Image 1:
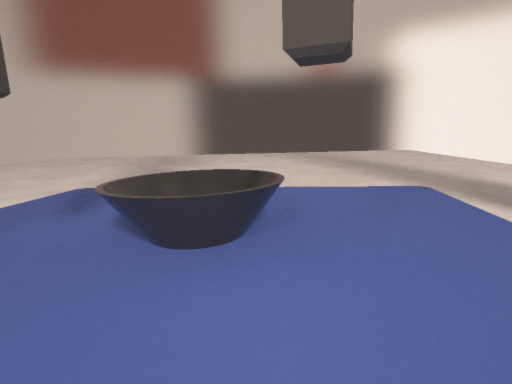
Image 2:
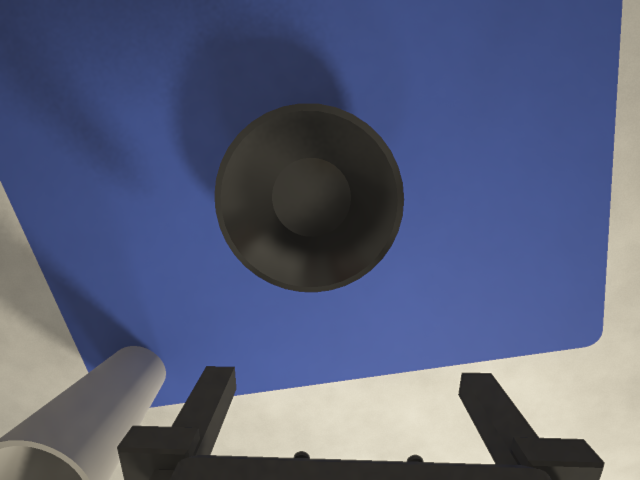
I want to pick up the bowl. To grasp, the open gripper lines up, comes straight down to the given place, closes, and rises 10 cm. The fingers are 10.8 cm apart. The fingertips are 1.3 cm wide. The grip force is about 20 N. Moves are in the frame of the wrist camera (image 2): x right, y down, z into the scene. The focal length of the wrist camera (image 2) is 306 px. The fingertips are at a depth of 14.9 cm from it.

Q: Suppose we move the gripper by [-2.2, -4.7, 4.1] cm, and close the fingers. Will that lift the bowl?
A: No.

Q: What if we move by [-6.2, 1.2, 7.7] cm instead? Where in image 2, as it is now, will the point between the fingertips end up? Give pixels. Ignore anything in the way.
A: [253, 348]

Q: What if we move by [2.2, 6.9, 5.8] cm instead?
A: [371, 441]

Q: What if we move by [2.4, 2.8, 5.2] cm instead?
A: [376, 385]

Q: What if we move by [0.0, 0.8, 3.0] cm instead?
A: [342, 368]
